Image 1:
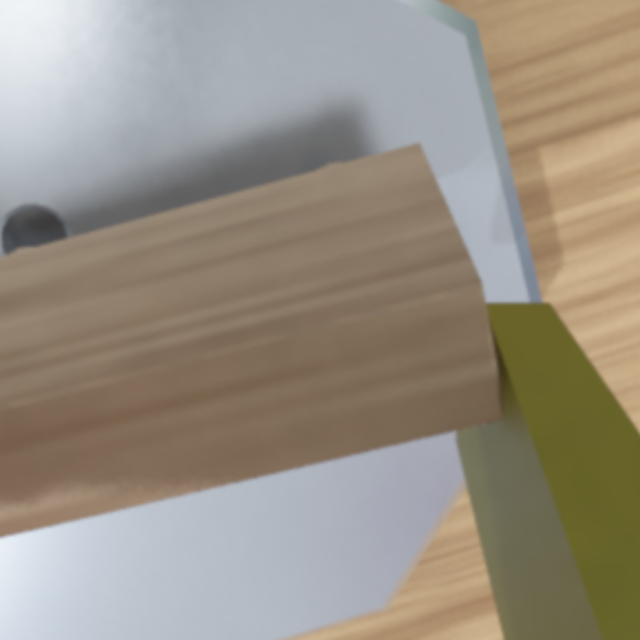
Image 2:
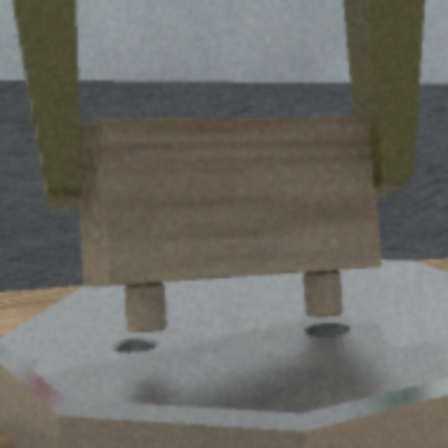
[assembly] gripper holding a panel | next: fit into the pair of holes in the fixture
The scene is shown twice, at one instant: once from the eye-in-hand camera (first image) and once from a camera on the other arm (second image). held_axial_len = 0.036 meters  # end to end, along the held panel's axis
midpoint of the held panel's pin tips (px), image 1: (181,231)
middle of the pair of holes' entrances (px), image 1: (188,250)
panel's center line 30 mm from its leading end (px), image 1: (185,390)
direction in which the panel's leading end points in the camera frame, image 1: [-0.02, -0.56, 0.83]
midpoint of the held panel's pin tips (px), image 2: (238,323)
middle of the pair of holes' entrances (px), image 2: (232,337)
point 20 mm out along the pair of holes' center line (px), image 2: (226,229)
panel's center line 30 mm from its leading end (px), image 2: (228,155)
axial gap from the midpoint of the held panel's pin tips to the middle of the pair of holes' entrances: 3 mm
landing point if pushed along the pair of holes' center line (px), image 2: (239,342)
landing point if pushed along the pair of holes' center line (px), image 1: (180,224)

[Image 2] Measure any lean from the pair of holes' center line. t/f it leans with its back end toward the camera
false

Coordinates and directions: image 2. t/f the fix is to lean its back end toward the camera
true

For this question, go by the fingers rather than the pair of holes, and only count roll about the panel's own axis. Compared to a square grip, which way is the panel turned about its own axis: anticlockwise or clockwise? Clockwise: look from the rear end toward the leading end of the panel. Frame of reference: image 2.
anticlockwise

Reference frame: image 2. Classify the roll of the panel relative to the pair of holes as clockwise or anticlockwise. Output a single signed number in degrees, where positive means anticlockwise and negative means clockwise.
21

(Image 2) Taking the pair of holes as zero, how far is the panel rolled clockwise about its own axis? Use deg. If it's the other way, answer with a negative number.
-21

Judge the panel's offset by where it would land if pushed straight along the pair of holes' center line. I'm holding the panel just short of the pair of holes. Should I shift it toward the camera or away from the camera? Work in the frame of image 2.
I should shift it away from the camera.

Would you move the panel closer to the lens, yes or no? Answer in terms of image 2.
No

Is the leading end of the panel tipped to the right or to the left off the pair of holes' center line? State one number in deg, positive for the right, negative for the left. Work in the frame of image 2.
0

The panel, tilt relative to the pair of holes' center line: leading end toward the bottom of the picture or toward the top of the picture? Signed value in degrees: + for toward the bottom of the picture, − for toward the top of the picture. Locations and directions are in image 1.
-14

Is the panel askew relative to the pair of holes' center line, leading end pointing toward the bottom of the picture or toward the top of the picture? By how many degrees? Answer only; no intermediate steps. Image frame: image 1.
up, 14°
